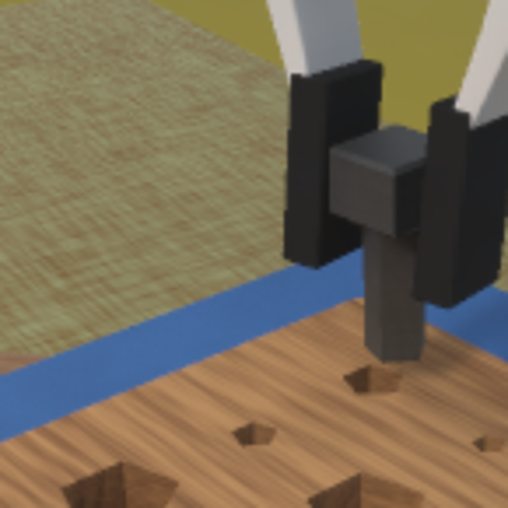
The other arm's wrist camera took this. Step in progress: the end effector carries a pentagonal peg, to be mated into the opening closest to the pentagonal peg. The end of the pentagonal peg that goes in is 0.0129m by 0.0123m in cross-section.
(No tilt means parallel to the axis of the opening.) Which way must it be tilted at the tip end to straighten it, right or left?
left

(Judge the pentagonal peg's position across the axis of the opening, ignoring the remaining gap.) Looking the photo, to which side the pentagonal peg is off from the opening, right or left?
Right
